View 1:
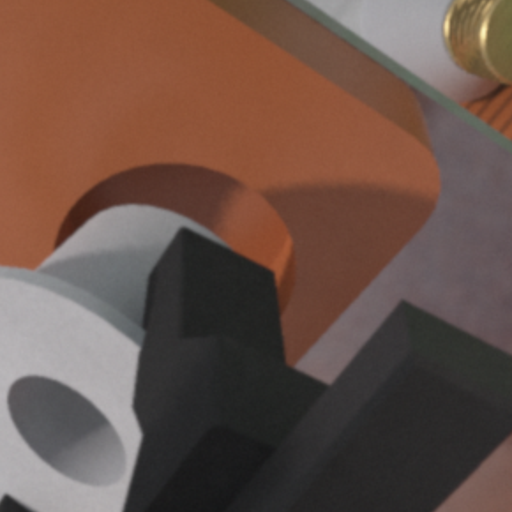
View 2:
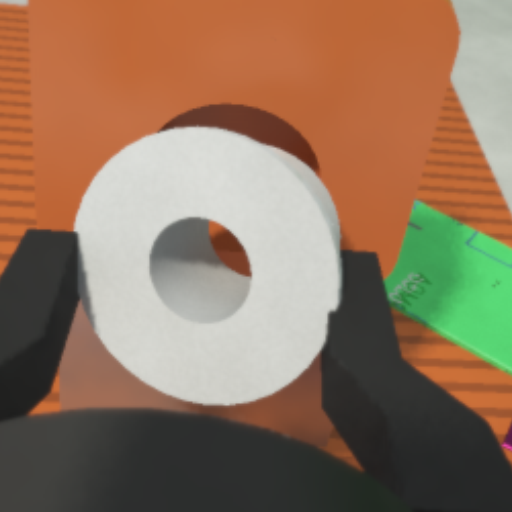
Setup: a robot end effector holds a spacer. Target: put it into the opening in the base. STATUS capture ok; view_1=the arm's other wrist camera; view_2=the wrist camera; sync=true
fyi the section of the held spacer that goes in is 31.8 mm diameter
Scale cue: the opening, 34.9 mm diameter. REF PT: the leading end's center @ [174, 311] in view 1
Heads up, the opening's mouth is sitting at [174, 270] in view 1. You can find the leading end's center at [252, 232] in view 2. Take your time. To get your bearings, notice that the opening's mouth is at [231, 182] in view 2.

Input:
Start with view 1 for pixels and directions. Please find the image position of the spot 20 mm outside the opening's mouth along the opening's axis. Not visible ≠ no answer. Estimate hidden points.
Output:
[166, 356]
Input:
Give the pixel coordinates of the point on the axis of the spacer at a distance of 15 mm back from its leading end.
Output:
[109, 383]
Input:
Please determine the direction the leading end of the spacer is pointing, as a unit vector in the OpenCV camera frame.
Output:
[0.48, -0.58, 0.66]
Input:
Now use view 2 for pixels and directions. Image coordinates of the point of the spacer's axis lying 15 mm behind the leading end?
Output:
[221, 255]
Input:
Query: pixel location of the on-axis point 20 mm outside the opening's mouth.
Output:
[223, 248]
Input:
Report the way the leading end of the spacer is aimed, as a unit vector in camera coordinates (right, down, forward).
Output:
[0.29, -0.20, 0.94]
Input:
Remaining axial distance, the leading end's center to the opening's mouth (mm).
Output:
17.0 mm
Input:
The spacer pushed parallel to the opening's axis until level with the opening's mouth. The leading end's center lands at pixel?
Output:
[256, 177]
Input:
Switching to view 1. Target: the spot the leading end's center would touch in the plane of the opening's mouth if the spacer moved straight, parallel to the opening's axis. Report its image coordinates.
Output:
[181, 240]
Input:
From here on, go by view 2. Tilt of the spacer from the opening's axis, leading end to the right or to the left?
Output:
Right
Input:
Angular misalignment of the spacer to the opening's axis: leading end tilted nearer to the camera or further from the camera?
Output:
Further
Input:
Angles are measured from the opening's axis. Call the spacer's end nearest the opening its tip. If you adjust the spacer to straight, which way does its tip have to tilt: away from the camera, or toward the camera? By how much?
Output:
Toward the camera, 22 degrees
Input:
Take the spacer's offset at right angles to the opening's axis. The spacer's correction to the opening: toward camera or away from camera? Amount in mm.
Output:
Away from camera, 1.8 mm.
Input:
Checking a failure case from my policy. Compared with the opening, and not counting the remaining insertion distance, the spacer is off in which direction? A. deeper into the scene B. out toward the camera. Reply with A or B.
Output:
B
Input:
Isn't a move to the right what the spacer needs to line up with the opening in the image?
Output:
No
